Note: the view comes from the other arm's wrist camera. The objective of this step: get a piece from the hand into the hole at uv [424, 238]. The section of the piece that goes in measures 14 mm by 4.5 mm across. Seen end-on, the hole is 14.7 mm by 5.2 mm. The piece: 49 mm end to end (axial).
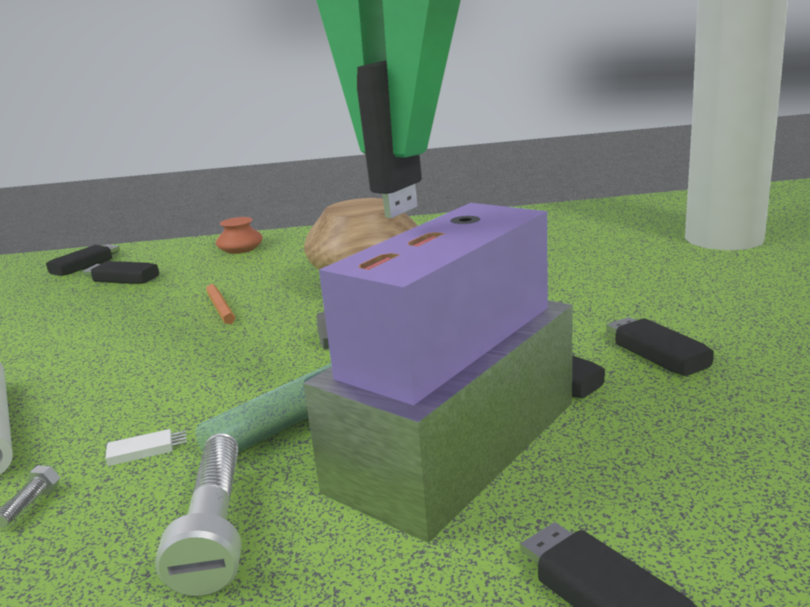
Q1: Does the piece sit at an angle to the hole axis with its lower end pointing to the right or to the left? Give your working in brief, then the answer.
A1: Lower end at (399, 212)
30 mm back along its center line: (389, 122)
If it were straight, that would be at (392, 122)
The difference has a component of 2.8 px to the left
At about 3.09 px/mm, that's 2.8 / 3.09 = 0.9 mm
Its rear end leans asin(0.9 / 30) = 2° that way, so its lower end points to the right
Answer: right
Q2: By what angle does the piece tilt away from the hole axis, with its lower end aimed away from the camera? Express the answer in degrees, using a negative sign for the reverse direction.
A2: 1
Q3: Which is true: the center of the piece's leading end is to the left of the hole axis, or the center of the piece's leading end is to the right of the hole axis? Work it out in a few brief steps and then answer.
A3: Lower end at (399, 212), hole at (424, 238)
Gap along the axis ≈ 6.9 mm
Pushed straight in, it lands at (401, 231)
Its miss has a component of 22.7 px to the left
Scale that way ≈ 2.98 px/mm
Offset = 22.7 / 2.98 = 7.6 mm
Answer: left
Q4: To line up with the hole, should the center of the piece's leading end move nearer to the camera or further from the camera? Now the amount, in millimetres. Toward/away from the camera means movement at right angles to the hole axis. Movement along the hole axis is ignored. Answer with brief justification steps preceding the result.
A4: Lower end at (399, 212), hole at (424, 238)
Gap along the axis ≈ 6.9 mm
Pushed straight in, it lands at (401, 231)
Its miss has a component of 9.2 px further from the camera
Scale that way ≈ 0.86 px/mm
Offset = 9.2 / 0.86 = 10.7 mm
Answer: nearer, 10.7 mm
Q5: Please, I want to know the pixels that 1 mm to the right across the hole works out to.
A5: 3.0
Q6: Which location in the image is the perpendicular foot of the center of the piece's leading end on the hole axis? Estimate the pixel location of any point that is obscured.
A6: (423, 218)
